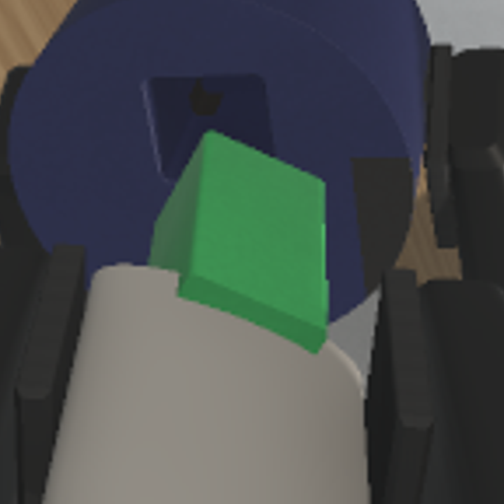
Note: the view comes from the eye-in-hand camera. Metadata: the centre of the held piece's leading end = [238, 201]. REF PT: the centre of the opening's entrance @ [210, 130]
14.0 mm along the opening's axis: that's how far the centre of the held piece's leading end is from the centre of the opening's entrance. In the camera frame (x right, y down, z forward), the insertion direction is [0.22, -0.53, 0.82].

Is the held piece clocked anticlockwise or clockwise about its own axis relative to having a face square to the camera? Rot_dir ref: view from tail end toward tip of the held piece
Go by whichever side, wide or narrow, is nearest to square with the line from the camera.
Clockwise
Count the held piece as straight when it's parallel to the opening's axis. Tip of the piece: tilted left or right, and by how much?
Left by 8.2°
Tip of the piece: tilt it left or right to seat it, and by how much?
Right by 8.2°
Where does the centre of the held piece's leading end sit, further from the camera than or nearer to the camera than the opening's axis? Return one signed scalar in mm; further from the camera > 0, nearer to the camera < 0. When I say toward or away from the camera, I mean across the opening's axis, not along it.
-3
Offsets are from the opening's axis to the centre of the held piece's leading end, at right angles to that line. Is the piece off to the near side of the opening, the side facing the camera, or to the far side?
near
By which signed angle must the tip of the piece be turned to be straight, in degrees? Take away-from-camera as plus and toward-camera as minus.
-4.6°
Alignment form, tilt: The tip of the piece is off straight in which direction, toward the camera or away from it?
The tip is off straight by 4.6° away from the camera.
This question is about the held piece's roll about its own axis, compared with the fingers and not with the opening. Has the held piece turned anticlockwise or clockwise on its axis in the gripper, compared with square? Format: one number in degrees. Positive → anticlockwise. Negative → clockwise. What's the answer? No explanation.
-22.9
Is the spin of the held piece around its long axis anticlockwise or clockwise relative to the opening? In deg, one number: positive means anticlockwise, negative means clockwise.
-34.1
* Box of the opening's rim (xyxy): [143, 75, 276, 181]
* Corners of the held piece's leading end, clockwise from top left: [209, 129], [322, 179], [265, 270], [157, 223]
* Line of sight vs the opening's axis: 33.1°
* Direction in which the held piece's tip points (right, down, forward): [0.07, -0.51, 0.85]
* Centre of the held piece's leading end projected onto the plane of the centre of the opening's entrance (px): [267, 121]
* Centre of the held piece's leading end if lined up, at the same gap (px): [176, 210]
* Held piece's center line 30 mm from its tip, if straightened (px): [152, 439]
